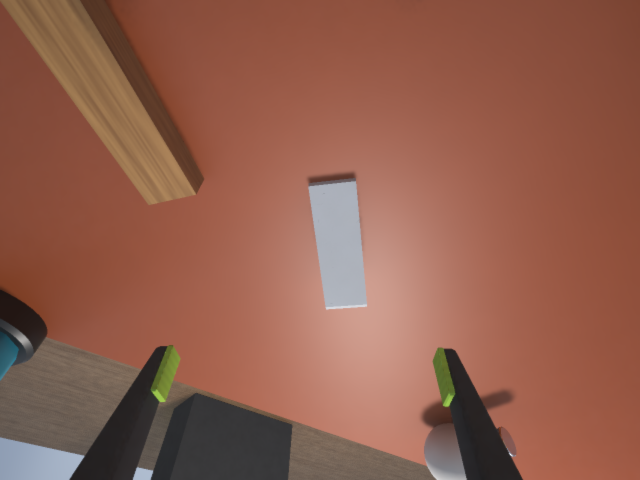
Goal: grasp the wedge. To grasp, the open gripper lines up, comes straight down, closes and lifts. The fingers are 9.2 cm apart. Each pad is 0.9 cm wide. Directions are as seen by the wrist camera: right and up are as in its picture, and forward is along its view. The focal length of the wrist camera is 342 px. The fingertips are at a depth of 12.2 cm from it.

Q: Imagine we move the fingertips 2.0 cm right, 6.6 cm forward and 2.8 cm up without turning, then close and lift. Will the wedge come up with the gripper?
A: Yes

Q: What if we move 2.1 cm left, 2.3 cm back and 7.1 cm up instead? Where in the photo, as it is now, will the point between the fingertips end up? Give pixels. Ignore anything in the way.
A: [229, 133]

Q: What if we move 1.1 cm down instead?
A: [304, 383]

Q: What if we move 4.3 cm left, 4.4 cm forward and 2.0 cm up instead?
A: [220, 282]
